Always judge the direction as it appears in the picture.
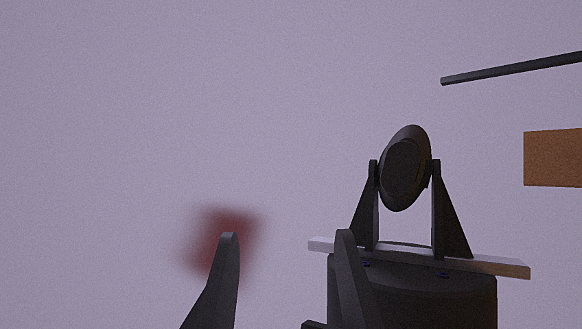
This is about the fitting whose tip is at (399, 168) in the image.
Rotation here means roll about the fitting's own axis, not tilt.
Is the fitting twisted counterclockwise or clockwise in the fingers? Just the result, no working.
Clockwise
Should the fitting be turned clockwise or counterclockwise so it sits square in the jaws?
Counterclockwise
